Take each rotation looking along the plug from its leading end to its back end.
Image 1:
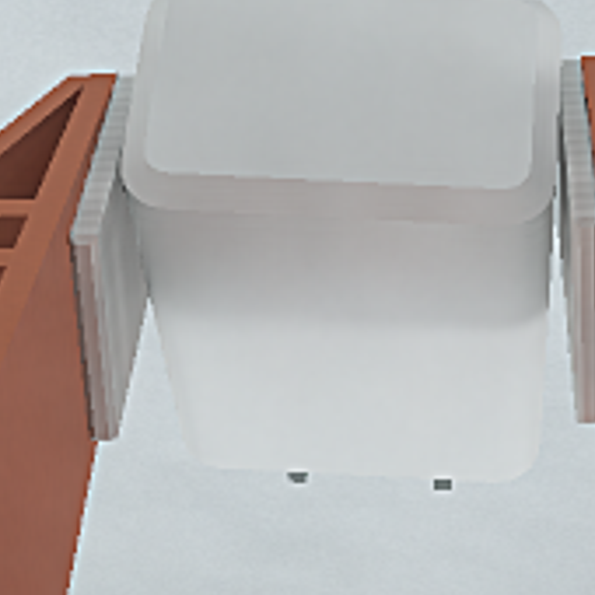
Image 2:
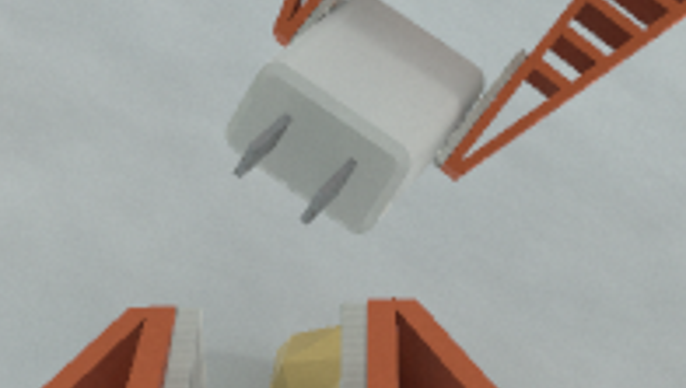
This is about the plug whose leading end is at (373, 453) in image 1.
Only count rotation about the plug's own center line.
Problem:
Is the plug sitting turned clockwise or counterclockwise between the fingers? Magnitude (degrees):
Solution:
counterclockwise, 5°

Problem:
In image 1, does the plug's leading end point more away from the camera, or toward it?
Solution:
away

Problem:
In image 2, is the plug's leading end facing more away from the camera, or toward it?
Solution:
toward
